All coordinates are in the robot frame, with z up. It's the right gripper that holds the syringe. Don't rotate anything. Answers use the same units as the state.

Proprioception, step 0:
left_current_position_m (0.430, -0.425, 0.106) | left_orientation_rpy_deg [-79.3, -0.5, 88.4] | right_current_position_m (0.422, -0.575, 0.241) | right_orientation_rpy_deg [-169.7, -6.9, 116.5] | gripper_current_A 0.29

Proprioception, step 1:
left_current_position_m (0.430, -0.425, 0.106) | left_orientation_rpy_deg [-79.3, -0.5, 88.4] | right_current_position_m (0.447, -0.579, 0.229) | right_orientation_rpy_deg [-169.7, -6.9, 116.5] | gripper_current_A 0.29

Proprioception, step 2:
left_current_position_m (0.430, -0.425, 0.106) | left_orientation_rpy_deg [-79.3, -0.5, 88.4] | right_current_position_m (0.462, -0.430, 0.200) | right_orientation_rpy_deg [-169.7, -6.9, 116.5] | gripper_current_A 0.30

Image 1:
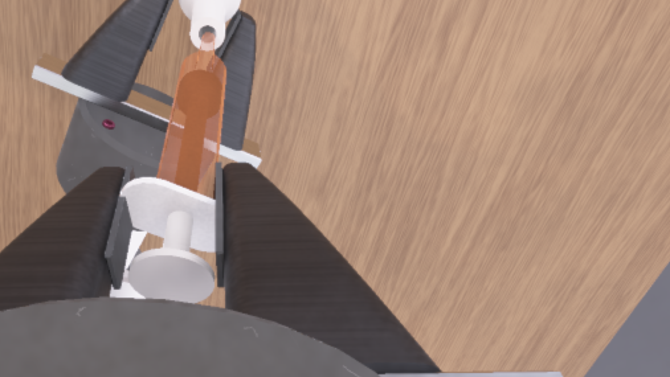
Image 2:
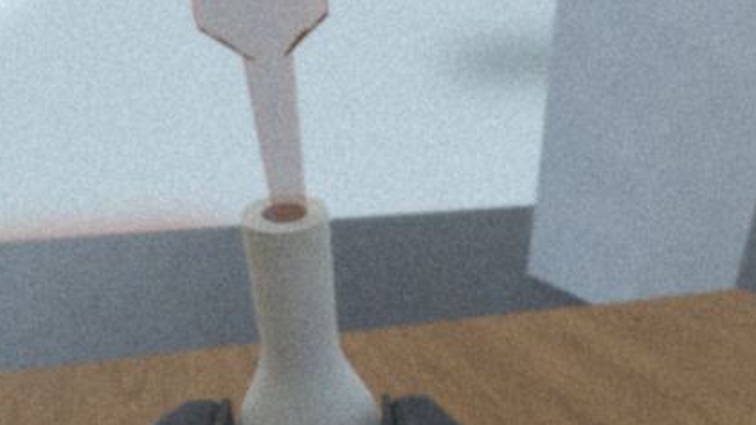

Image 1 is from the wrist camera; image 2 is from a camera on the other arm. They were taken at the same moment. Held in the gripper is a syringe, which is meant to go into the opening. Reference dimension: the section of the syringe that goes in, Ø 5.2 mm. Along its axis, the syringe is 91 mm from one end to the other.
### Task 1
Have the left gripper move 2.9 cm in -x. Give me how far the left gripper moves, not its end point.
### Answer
(-0.029, 0.000, 0.000)
